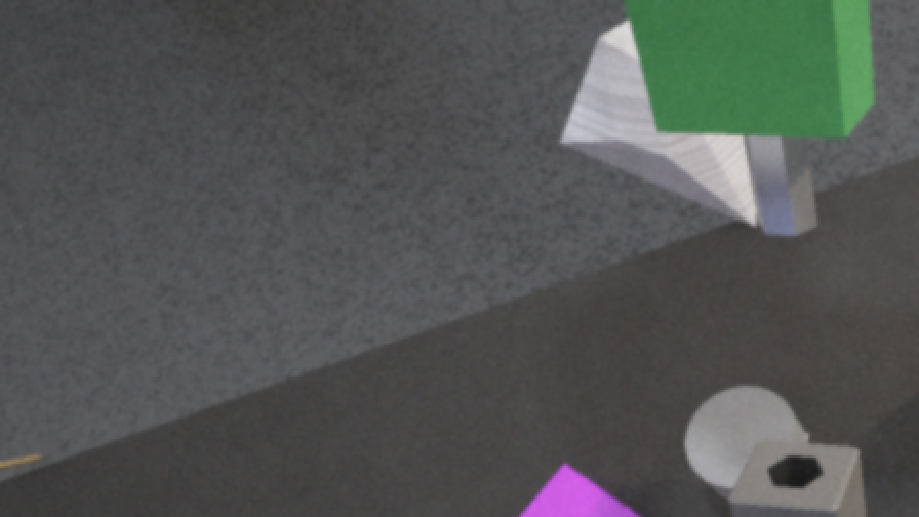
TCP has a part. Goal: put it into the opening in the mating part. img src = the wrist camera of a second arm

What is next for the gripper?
Move the part 3.7 mm to the left and 5.7 mm toward the viewer. Then guide it straight in.
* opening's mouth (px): [795, 471]
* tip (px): [787, 225]
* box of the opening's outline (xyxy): [767, 455, 823, 488]
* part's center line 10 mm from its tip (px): [770, 112]
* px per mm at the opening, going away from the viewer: 5.0
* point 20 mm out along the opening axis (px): [765, 314]
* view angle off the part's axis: 70°
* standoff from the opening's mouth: 26.3 mm
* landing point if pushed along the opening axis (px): [820, 440]
